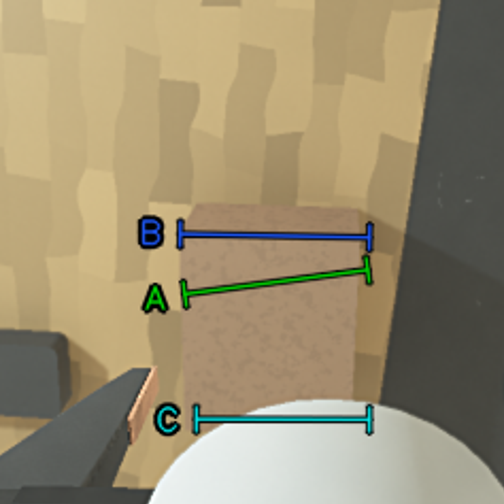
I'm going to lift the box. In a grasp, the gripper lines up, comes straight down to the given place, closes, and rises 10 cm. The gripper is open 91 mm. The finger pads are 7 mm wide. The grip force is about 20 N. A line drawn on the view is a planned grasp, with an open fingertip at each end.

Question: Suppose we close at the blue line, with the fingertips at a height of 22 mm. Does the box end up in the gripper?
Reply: Yes
